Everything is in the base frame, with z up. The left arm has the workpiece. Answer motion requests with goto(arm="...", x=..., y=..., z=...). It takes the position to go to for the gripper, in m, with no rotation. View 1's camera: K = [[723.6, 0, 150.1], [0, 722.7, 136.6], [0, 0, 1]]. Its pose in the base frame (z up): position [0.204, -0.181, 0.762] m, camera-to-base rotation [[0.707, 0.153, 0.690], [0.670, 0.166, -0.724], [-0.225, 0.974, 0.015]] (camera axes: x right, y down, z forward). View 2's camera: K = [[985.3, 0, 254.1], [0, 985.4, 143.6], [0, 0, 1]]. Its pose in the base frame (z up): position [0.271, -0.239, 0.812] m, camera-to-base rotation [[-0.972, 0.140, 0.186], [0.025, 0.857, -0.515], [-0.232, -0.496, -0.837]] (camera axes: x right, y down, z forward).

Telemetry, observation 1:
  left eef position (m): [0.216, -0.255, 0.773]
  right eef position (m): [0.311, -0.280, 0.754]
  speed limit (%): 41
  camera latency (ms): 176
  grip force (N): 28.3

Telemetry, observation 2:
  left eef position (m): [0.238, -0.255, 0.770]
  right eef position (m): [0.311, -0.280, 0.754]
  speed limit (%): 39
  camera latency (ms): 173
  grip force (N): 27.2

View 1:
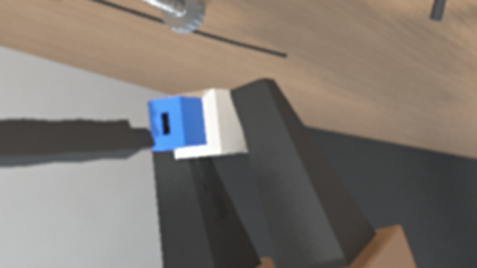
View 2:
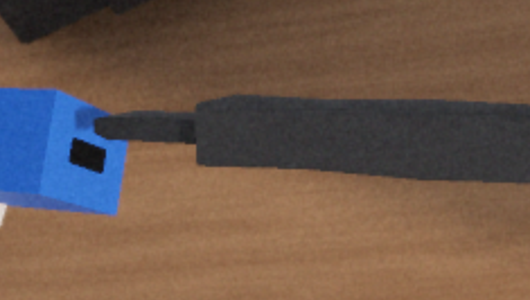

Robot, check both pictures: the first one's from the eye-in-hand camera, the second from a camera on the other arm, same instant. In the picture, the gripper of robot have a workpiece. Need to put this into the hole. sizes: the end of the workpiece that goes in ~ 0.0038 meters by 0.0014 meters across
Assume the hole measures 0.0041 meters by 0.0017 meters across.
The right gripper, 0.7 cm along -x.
goto(arm="right", x=0.304, y=-0.280, z=0.754)
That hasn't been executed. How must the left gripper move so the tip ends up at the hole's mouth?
goto(arm="left", x=0.240, y=-0.255, z=0.767)
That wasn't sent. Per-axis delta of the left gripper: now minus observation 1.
[0.022, 0.000, -0.003]
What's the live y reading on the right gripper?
-0.280 m
